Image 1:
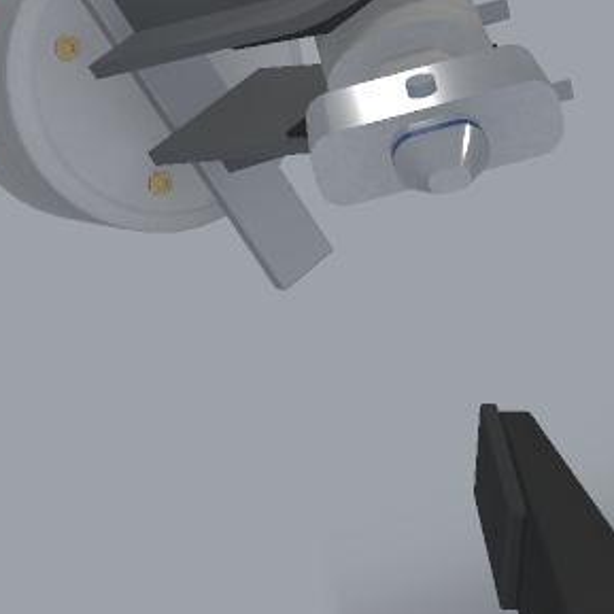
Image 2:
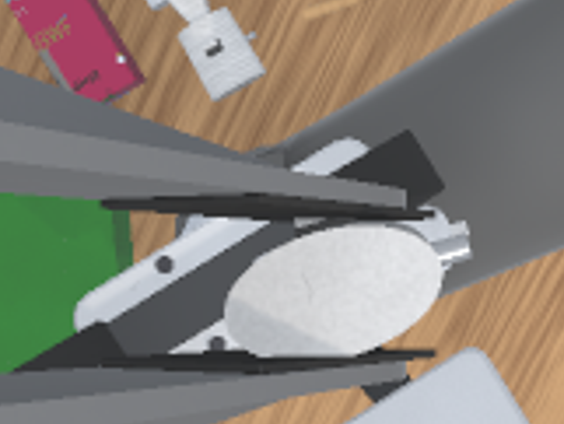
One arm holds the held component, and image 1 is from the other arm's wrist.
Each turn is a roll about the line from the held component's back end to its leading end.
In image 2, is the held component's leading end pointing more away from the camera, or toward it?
away
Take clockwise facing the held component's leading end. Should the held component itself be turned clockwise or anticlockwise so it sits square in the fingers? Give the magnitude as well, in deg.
anticlockwise, 16°
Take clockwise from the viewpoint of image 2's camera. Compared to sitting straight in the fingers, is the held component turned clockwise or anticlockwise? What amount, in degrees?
anticlockwise, 16°
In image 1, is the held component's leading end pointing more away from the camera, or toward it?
toward
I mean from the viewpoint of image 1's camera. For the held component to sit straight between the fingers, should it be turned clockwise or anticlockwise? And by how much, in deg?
anticlockwise, 16°
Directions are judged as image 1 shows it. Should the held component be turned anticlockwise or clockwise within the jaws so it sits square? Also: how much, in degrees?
anticlockwise, 16°
